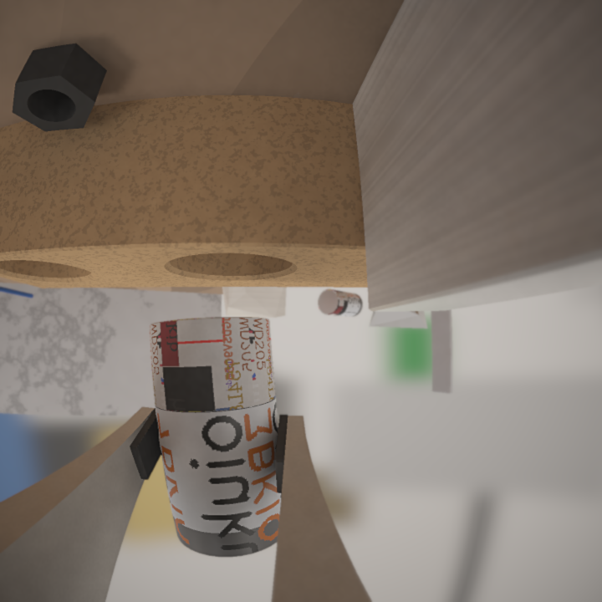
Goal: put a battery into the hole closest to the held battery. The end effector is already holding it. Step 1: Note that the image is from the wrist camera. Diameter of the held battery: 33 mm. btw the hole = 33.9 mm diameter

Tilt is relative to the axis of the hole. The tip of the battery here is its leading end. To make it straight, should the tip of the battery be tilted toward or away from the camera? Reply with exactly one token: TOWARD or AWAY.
TOWARD
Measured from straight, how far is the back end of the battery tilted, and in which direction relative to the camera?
2°, toward the camera
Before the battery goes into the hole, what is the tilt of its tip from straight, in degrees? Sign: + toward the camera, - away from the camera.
-2°
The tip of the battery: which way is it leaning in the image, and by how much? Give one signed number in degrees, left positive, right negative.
3°
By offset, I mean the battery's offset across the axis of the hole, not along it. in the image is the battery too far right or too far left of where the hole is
too far left
